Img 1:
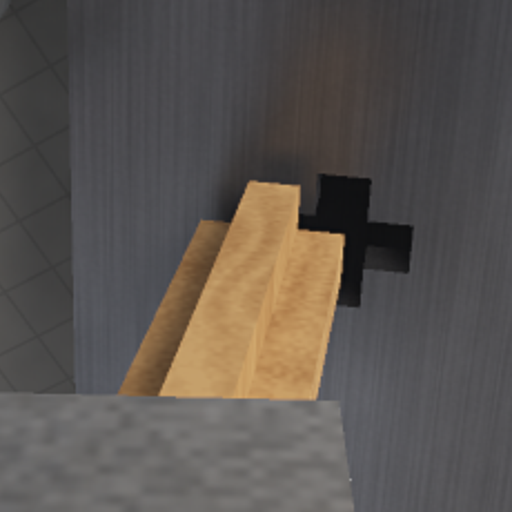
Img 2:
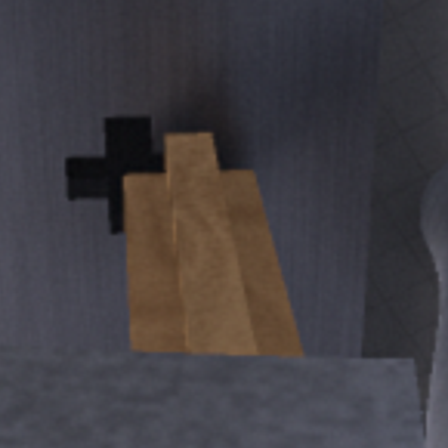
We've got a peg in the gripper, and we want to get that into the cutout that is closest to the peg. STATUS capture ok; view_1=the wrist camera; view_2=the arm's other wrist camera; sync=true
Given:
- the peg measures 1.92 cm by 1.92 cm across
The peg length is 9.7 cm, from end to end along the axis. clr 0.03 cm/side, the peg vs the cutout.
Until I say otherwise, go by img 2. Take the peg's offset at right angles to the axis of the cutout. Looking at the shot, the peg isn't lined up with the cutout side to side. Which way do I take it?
Left
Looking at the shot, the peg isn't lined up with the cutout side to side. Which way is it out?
Right
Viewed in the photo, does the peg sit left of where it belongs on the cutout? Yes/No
No
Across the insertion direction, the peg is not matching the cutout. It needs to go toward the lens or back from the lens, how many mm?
Toward the lens, 1.0 mm.
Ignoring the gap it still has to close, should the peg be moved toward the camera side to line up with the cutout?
Yes
